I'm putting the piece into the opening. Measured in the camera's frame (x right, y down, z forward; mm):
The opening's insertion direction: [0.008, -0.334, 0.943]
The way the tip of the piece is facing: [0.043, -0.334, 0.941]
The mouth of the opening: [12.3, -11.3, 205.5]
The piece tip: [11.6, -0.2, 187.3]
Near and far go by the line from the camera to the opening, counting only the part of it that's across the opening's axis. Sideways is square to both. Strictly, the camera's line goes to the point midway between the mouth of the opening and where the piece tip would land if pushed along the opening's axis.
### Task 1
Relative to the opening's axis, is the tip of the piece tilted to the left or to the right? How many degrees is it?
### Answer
2.0° right
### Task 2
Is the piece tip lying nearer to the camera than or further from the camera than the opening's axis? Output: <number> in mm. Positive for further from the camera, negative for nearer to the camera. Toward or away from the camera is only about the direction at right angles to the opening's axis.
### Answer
4.3
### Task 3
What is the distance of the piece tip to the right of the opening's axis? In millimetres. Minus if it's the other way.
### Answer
-1.3
